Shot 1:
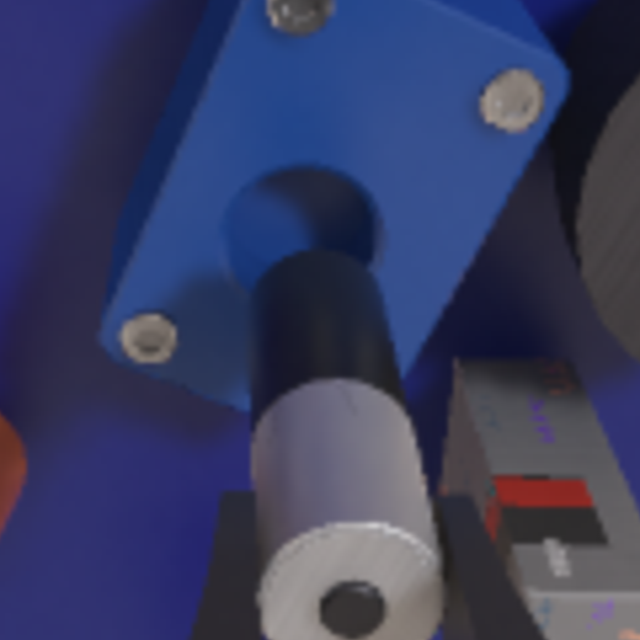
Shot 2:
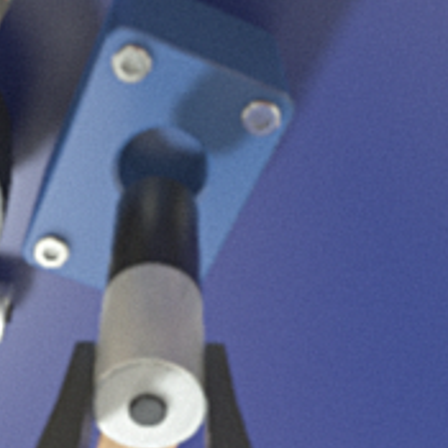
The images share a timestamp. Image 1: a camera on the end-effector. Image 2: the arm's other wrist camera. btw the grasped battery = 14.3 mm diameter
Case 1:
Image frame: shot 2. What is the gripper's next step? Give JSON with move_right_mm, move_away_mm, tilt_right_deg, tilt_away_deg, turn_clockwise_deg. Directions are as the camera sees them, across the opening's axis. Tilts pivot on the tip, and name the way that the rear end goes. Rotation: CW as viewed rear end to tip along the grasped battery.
{"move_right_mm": 0.7, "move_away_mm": 0.4, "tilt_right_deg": 0, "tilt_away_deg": 0, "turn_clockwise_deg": 0}
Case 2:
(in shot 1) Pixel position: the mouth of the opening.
(301, 244)
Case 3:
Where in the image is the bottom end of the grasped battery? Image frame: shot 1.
(315, 311)
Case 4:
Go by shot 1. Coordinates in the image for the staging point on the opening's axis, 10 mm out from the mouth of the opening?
(305, 281)
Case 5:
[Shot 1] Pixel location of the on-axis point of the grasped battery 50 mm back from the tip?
(351, 604)
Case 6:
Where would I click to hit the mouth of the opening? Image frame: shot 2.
(163, 171)
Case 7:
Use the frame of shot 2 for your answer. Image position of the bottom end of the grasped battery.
(157, 213)
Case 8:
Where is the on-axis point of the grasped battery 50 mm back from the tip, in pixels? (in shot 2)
(147, 407)
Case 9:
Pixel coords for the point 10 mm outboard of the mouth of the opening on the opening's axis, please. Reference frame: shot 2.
(162, 197)
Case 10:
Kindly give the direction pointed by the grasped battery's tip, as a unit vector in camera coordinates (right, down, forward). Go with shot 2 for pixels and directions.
[0.01, -0.53, 0.85]
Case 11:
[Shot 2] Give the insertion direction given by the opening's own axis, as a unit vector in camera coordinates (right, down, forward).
[0.01, -0.53, 0.85]
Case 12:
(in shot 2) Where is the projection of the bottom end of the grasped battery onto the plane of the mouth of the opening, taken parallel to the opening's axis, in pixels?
(159, 169)
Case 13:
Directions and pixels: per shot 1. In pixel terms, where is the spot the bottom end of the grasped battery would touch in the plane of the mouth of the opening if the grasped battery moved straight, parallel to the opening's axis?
(307, 248)
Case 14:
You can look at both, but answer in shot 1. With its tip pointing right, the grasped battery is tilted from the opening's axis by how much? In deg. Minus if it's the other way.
0.1
